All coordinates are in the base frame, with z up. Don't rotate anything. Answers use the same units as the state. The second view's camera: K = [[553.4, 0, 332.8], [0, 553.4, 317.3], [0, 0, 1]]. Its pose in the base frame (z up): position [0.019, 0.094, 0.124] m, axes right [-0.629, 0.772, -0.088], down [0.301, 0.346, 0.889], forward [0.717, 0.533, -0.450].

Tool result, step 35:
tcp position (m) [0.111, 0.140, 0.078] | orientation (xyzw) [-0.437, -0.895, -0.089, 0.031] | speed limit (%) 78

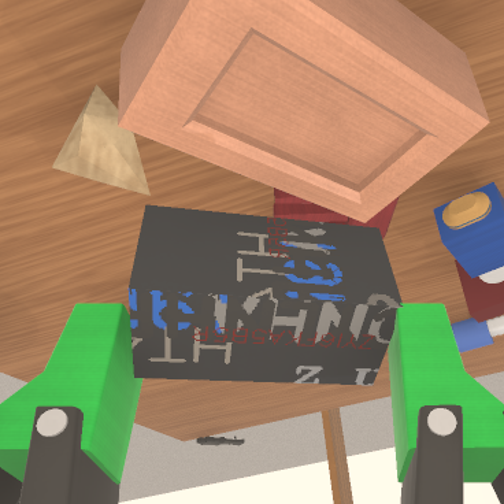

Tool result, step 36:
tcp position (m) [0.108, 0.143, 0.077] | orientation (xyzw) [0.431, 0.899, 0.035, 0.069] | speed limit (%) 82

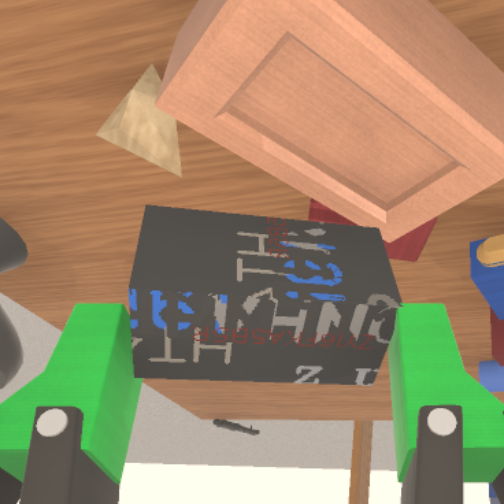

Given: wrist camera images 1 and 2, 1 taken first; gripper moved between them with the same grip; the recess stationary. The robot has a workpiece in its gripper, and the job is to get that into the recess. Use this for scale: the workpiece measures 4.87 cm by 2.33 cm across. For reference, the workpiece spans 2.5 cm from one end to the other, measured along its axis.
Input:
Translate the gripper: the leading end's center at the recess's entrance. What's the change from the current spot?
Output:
[-0.014, 0.010, -0.031]

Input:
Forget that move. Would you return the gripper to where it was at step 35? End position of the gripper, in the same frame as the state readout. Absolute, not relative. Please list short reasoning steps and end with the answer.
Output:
Now at [0.108, 0.143, 0.077]
Move by [0.003, -0.003, 0.001]
x: 0.108 + 0.003 = 0.111
y: 0.143 - 0.003 = 0.140
z: 0.077 + 0.001 = 0.078
=> [0.111, 0.140, 0.078]
